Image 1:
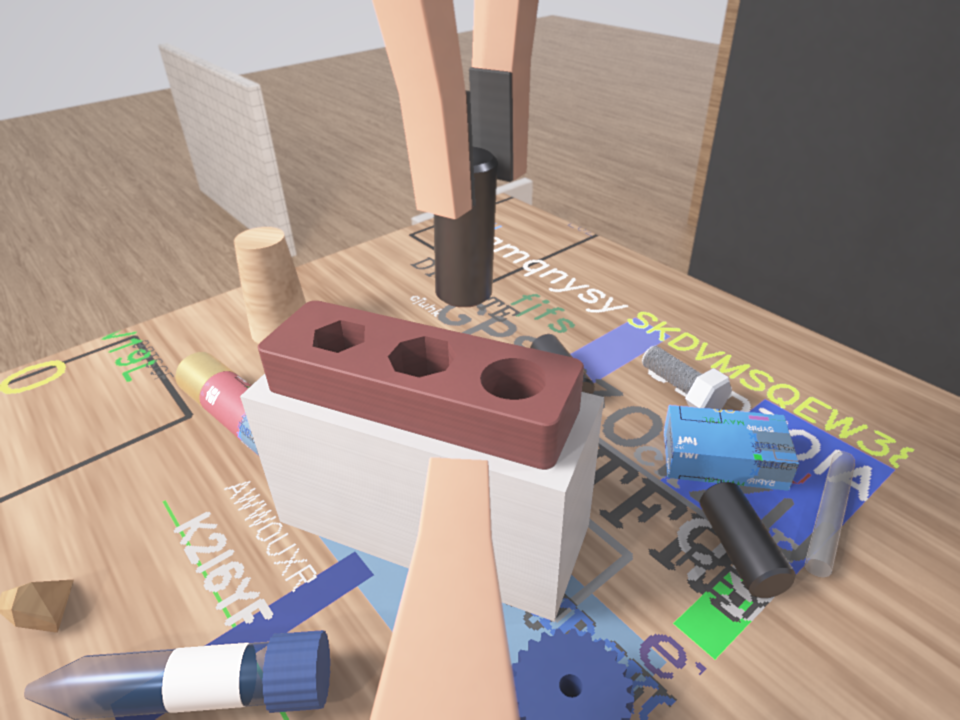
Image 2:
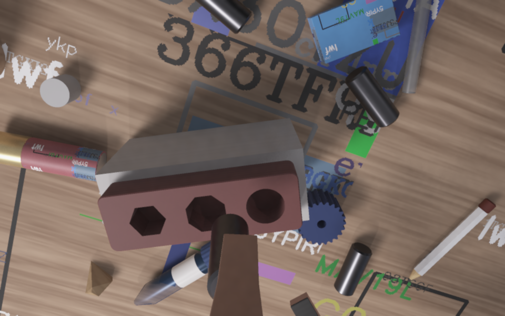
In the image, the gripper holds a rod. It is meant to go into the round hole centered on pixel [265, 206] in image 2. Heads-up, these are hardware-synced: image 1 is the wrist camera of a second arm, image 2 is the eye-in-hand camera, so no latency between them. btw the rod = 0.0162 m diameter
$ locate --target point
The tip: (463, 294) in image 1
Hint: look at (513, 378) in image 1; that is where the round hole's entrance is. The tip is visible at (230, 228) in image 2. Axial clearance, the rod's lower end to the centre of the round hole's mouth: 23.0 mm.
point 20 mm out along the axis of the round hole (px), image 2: (267, 227)

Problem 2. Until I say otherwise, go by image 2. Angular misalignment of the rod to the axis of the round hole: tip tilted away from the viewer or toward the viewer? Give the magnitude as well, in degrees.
1.0 deg away
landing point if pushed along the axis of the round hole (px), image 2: (231, 204)

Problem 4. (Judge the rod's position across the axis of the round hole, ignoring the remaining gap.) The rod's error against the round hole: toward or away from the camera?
Toward
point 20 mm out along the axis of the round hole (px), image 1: (514, 321)
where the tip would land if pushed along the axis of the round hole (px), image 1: (466, 359)

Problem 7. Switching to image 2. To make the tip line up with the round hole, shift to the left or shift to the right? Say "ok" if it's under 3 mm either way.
right

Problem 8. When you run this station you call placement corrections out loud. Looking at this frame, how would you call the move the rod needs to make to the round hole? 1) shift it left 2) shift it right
2

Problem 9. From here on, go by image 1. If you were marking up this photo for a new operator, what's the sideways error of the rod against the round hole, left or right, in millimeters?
Left, 14 mm
